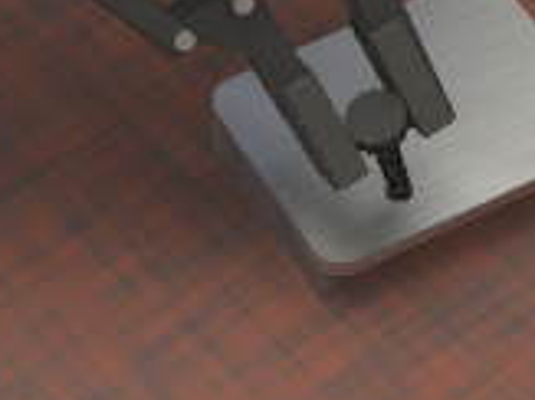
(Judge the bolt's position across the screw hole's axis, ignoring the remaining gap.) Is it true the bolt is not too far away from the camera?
Yes
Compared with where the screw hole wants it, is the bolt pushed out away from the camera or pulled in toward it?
Pulled in
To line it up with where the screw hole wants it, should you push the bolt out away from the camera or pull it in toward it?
Push out
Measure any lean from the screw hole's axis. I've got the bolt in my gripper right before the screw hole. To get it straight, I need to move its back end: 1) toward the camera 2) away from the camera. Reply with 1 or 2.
2
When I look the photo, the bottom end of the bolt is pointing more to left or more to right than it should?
right
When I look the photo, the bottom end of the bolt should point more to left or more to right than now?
left
